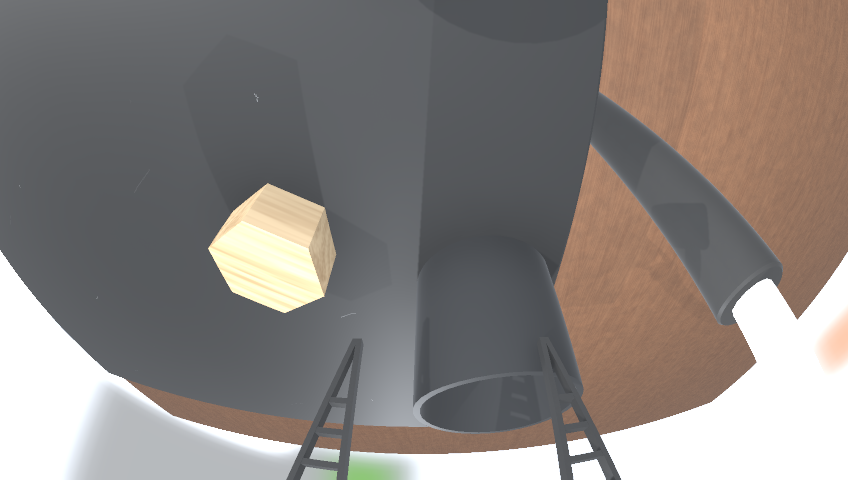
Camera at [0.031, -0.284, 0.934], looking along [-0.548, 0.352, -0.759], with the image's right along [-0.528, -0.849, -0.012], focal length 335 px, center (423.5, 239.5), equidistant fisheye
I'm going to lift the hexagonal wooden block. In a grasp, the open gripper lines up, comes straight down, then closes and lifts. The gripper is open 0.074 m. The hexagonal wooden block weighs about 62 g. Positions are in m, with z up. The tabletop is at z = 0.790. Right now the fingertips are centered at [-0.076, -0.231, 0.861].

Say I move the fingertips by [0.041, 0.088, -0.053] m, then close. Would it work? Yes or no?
Yes

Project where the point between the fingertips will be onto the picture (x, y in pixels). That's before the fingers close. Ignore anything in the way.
[279, 268]

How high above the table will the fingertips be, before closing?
0.018 m
